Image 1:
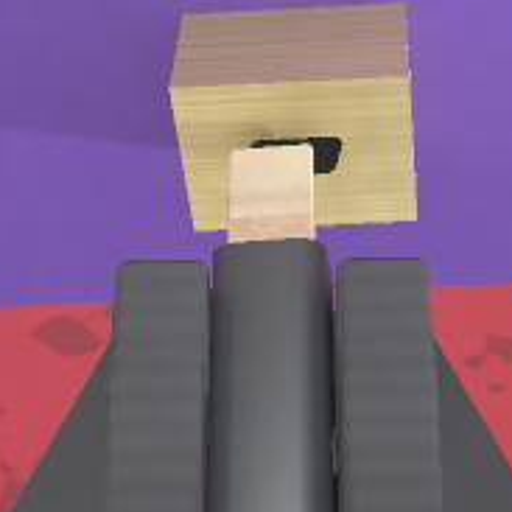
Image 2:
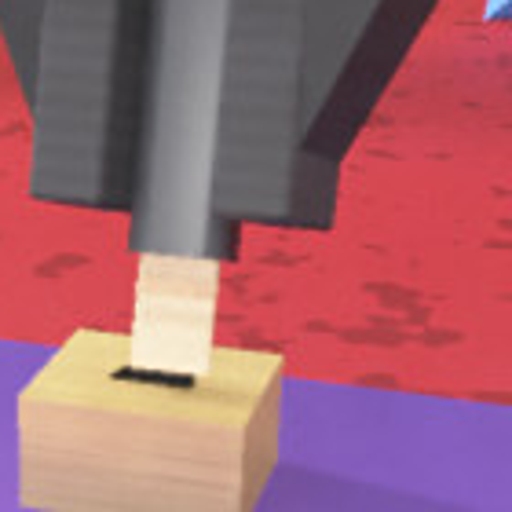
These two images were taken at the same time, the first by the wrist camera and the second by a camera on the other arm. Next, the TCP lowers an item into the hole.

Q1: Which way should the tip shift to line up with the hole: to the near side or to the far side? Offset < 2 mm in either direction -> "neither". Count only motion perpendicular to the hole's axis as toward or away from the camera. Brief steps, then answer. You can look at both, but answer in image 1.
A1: Image 1: tip at (273, 156), hole at (297, 156)
Image 2: tip at (172, 370), hole at (155, 375)
Let g be the gap along the axis, d the offset away from image 1's camera, and s the offset to the right in image 1
s ≈ -2.2 mm
In image 1 it looks 0.0 mm out along the axis: 0.65 g + 0.76 d + 0.01 s = 0.0
In image 2 it looks 0.5 mm out along the axis: 0.91 g + 0.37 d + 0.16 s = 0.5
Solving: g = 1.4 mm, d = -1.2 mm
Answer: neither

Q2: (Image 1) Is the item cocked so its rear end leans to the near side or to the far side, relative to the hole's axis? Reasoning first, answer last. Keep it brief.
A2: If it were straight, the item would be seen about 41° from end-on
It's seen about 60° from end-on
Its rear end leans 60 - 41 = 19° to the far side, so its tip points to the near side
Answer: Far side

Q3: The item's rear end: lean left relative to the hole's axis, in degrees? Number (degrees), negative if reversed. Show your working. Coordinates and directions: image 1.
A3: Tip at (273, 156)
30 mm back along its center line: (273, 489)
If it were straight, that would be at (252, 423)
The difference has a component of 25.4 px right
At about 13.16 px/mm, that's 25.4 / 13.16 = 1.9 mm
Its rear end leans asin(1.9 / 30) = 4° that way, so its tip points left
Answer: -4

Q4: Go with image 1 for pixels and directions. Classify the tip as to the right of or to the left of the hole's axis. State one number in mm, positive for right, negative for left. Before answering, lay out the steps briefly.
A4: Tip at (273, 156), hole at (297, 156)
Gap along the axis ≈ 1.4 mm
Pushed straight in, it lands at (273, 145)
Its miss has a component of 24.3 px left
Scale that way ≈ 10.79 px/mm
Offset = 24.3 / 10.79 = 2.3 mm
Answer: -2.3
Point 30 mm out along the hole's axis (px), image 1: (282, 419)
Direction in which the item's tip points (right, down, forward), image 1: [-0.04, -0.81, 0.59]
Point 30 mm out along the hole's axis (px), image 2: (161, 63)
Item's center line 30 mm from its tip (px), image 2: (204, 49)
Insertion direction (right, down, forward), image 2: [-0.03, 0.90, 0.44]
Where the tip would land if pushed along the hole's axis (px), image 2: (171, 384)

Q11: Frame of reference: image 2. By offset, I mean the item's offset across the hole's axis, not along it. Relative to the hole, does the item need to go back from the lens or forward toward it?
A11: Back from the lens, 2.0 mm.

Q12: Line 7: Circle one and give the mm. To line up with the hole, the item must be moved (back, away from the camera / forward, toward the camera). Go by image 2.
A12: Back, away from the camera, 2.0 mm
